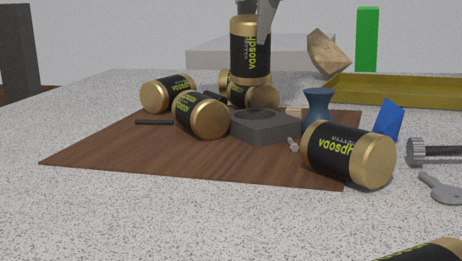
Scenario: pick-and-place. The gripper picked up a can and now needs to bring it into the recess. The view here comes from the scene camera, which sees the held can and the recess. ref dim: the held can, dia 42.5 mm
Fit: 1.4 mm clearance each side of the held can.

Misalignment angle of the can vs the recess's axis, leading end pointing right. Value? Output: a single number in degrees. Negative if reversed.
-1
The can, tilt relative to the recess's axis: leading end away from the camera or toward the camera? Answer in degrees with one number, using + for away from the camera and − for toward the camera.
9
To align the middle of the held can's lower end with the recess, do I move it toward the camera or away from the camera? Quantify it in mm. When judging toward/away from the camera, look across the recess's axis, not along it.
Unclear from this view: somewhere between 11.0 mm toward and 7.0 mm away. A closer look or another angle would help.
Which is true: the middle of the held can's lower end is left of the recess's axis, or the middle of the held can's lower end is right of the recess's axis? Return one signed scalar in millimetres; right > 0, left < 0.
-4.2
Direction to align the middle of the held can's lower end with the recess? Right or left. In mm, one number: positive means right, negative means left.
4.2
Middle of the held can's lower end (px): [250, 80]
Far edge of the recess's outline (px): [254, 109]
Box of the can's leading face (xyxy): [232, 74, 268, 86]
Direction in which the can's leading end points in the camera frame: [0.01, 0.90, 0.43]
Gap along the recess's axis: 36.2 mm
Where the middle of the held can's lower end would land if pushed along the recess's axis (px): [250, 113]
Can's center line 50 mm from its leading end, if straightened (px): [249, 33]
